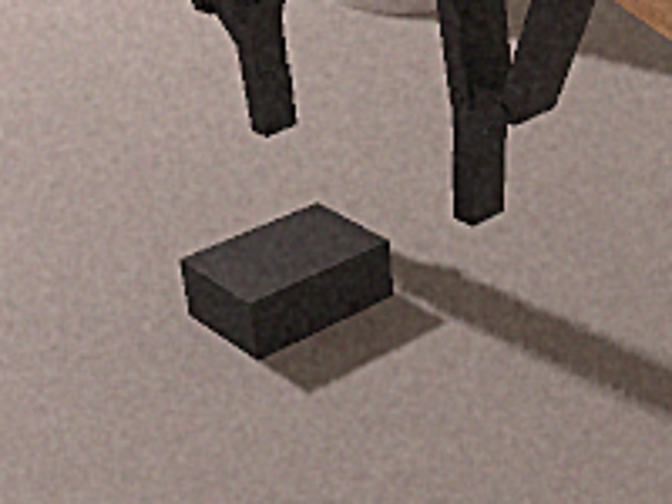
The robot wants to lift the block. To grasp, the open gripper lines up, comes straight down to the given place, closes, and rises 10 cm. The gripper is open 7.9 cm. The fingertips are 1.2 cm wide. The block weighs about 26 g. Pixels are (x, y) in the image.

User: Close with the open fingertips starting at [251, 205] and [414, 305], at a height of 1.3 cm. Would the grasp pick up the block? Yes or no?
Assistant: Yes
